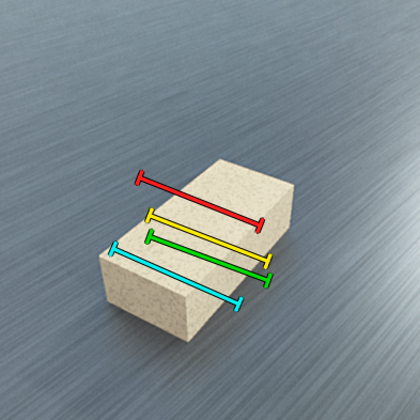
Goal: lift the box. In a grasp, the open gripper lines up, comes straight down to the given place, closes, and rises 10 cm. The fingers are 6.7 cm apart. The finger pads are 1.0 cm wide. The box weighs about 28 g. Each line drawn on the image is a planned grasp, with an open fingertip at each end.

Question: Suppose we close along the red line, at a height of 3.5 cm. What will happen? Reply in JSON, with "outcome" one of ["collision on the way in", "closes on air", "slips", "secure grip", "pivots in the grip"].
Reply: {"outcome": "closes on air"}
